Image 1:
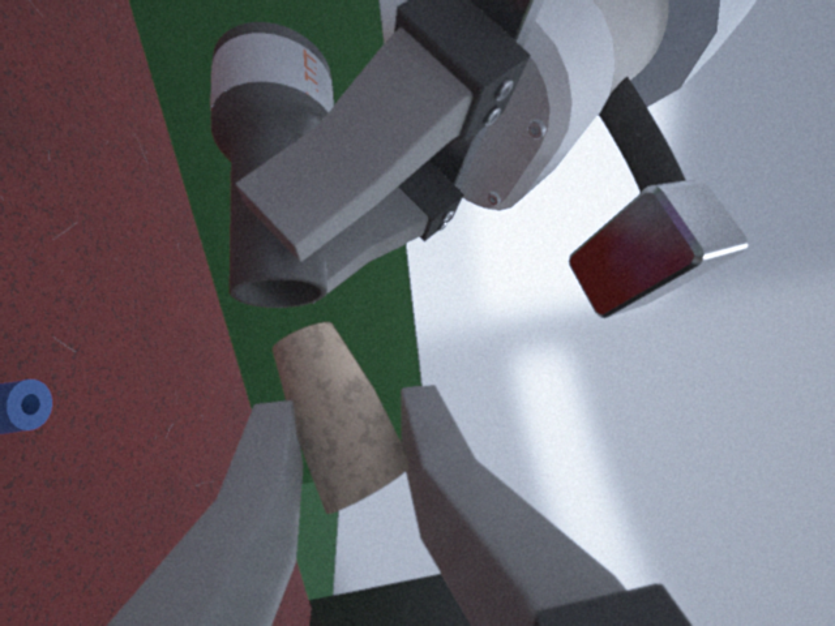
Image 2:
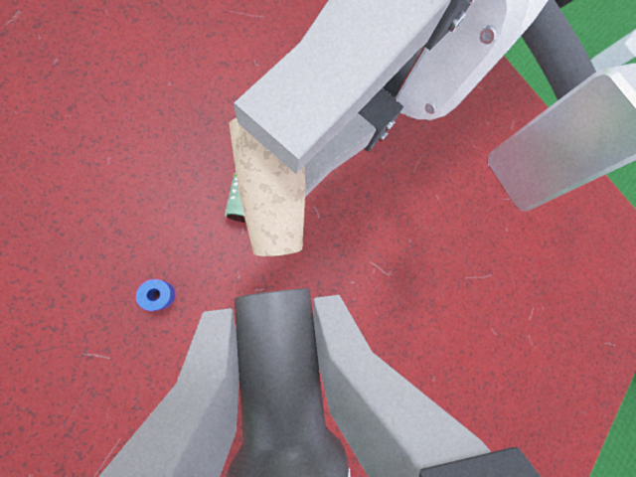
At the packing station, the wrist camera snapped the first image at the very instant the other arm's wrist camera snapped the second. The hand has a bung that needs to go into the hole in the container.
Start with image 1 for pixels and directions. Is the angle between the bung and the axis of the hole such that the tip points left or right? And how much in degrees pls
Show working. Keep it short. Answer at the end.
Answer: Tip at (303, 337)
30 mm back along its center line: (355, 454)
If it were straight, that would be at (308, 470)
The difference has a component of 47.6 px right
At about 4.63 px/mm, that's 47.6 / 4.63 = 10.3 mm
Its rear end leans asin(10.3 / 30) = 20° that way, so its tip points left
Answer: left, 20°

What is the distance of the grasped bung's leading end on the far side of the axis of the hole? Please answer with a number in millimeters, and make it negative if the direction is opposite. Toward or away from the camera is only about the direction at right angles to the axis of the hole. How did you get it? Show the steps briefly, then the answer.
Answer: Image 1: tip at (303, 337), hole at (280, 294)
Image 2: tip at (278, 250), hole at (272, 293)
Let g be the gap along the axis, d the offset away from image 1's camera, and s the offset to the right in image 1
s ≈ 5.0 mm
In image 1 it looks 10.5 mm out along the axis: 0.94 g + 0.33 d - 0.01 s = 10.5
In image 2 it looks 2.7 mm across the axis (right is positive): -0.99 d - 0.13 s = 2.7
Solving: g = 12.4 mm, d = -3.4 mm
Answer: -3.4

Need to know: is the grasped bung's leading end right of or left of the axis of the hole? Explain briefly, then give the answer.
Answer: Tip at (303, 337), hole at (280, 294)
Gap along the axis ≈ 12.3 mm
Pushed straight in, it lands at (301, 289)
Its miss has a component of 20.9 px right
Scale that way ≈ 4.19 px/mm
Offset = 20.9 / 4.19 = 5.0 mm
Answer: right

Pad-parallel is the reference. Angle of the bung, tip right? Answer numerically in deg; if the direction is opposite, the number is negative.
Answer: -20
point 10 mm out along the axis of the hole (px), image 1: (281, 332)
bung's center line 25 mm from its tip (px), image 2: (270, 167)
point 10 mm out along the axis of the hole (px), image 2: (270, 261)
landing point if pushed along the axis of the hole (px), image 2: (282, 291)
